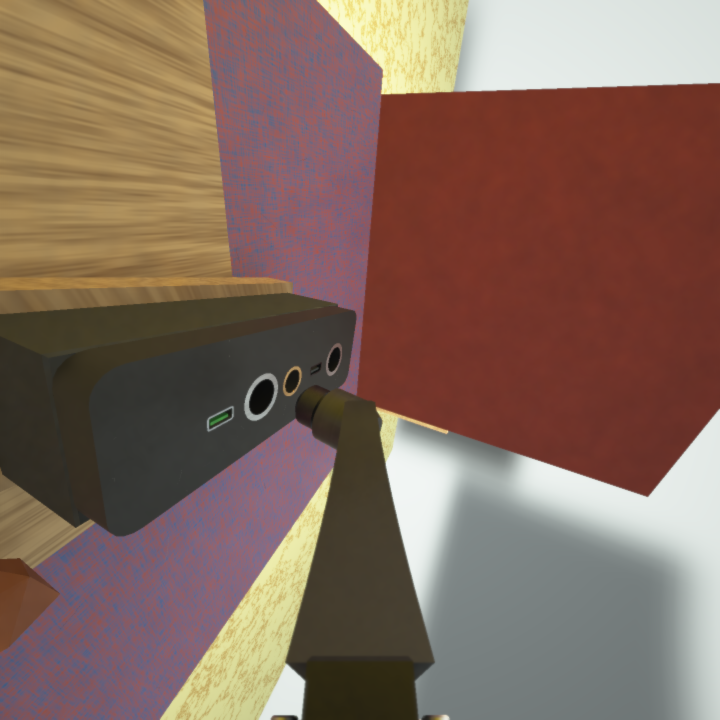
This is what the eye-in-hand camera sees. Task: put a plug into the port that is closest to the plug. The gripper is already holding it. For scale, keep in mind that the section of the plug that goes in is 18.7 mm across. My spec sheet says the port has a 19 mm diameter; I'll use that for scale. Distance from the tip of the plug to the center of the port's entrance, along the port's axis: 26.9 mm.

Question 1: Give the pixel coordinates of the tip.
[304, 401]
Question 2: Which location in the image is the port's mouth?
[262, 396]
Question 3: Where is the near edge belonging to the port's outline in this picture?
[251, 393]
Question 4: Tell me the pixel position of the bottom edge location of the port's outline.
[254, 414]
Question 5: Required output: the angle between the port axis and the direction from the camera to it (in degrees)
56°
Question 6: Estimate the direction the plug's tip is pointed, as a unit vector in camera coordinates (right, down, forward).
[-0.85, -0.31, 0.43]
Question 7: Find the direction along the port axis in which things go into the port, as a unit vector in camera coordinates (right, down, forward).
[-0.91, -0.26, 0.33]
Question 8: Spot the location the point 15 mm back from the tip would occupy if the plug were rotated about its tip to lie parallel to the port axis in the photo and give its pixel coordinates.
[333, 412]
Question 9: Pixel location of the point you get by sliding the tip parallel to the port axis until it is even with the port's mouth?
[258, 385]
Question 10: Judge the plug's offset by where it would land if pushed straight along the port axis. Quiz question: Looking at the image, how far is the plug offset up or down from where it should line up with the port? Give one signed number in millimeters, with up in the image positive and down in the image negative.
+5 mm
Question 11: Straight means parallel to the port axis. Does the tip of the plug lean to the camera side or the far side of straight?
It leans to the far side, by 5°.
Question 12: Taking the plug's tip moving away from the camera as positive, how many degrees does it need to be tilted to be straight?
-5°
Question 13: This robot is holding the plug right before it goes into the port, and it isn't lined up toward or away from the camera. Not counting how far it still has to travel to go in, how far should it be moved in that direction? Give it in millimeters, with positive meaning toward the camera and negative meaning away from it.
-7 mm
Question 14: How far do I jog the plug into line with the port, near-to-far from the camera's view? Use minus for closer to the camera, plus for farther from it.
+7 mm
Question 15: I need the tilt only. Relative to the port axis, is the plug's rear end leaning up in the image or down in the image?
down
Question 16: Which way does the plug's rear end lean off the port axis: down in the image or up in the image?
down
